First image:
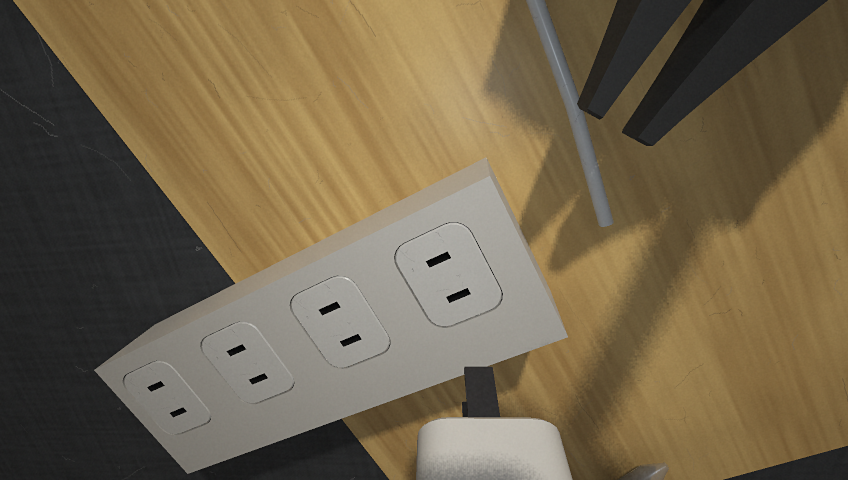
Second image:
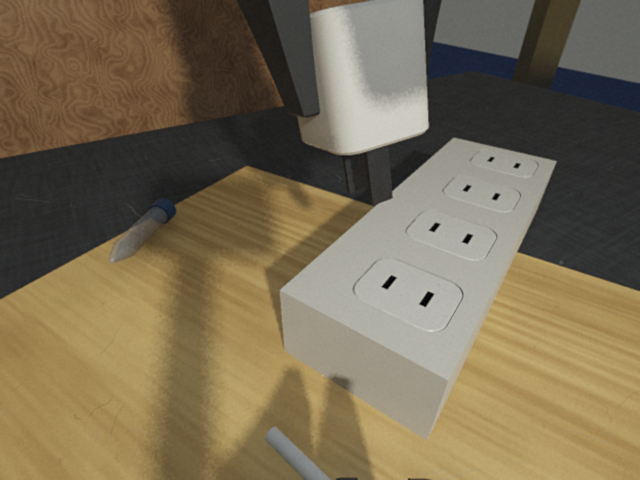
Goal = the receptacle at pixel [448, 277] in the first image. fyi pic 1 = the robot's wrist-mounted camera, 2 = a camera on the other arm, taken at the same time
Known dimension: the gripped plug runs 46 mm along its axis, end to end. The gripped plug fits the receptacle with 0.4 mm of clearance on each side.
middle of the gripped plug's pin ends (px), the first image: (476, 385)
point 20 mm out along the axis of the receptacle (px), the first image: (444, 313)
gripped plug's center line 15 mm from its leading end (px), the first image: (483, 448)
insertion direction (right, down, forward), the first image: [0.11, -0.35, 0.93]
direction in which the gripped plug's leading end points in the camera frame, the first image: [0.02, -0.55, 0.84]
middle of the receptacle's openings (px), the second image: (407, 290)
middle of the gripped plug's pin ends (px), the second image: (369, 195)
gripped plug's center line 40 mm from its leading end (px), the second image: (349, 38)
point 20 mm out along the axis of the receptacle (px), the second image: (417, 238)
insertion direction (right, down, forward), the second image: [0.00, 0.80, 0.60]
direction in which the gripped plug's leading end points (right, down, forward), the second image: [0.17, 0.87, 0.46]
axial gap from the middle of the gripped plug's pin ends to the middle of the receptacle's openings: 29 mm
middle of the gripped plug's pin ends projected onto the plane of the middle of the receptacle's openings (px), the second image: (362, 272)
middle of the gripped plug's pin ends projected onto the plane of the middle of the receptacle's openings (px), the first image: (475, 319)
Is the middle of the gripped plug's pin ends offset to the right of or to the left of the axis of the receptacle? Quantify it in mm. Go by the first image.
right, 8 mm
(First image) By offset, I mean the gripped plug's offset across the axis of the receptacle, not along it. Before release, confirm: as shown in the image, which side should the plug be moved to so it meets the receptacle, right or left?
Left
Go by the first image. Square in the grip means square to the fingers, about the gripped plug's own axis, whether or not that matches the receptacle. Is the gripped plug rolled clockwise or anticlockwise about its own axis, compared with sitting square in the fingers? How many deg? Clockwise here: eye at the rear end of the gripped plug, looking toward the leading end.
0 degrees
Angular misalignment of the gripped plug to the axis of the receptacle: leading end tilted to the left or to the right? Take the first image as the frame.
left
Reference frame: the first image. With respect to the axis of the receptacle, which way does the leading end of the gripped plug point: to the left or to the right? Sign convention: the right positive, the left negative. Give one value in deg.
-5
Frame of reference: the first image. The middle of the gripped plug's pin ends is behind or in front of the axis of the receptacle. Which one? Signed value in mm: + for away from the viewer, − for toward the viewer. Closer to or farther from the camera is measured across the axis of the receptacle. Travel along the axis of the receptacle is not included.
13
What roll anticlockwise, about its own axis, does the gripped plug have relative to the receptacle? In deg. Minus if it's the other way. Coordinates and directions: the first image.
-28
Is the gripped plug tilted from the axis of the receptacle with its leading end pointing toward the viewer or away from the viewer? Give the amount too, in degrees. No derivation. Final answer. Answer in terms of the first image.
toward, 12 degrees
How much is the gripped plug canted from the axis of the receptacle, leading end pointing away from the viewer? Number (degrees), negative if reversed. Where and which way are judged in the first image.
-12
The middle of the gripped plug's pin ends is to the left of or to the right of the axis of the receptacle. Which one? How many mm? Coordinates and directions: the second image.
left, 15 mm
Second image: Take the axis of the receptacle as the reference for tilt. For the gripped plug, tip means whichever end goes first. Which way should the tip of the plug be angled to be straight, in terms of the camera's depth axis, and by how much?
Away from the camera, 6°
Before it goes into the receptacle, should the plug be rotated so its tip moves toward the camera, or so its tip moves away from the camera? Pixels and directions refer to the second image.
It should be rotated so its tip moves away from the camera.
